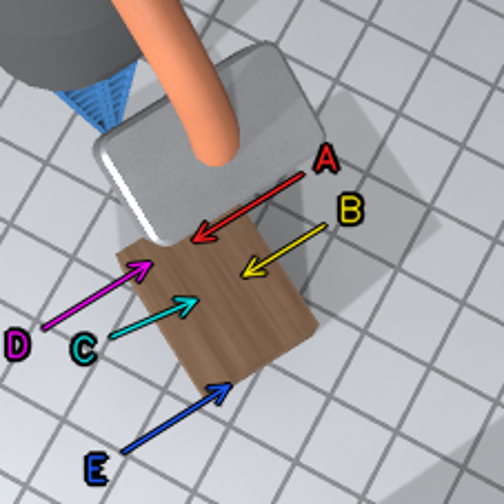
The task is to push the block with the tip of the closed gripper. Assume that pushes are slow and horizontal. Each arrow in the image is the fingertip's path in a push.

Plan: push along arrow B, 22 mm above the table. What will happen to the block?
It slides along with almost no turn.
